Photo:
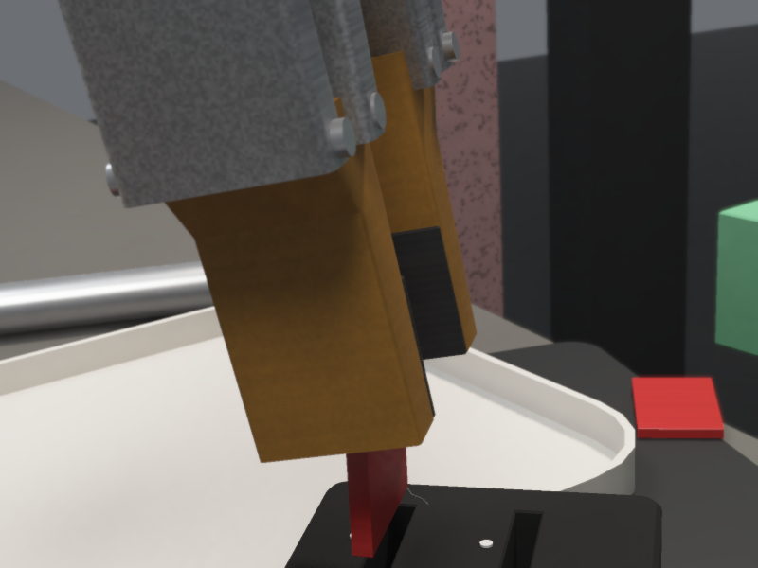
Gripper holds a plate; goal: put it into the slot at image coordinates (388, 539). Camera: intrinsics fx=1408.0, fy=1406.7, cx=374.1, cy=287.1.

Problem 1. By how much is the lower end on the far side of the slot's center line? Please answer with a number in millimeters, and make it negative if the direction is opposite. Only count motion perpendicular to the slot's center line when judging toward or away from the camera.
-9.5

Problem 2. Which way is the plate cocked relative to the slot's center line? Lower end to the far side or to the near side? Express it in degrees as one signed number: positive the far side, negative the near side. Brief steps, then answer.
If it were straight, the plate would be seen about 63° from end-on
It's seen about 63° from end-on
Its top leans 63 - 63 = 0°
=> 0

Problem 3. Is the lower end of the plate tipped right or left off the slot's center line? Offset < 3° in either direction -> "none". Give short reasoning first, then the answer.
Lower end at (381, 520)
10 mm back along its center line: (378, 459)
If it were straight, that would be at (378, 459)
The difference has a component of 0.0 px right
At about 6.73 px/mm, that's 0.0 / 6.73 = 0.0 mm
Its top leans asin(0.0 / 10) = 0° that way
=> none
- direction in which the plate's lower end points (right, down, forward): [0.05, 0.95, 0.31]
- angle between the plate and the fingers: 10°
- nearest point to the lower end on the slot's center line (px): (385, 491)
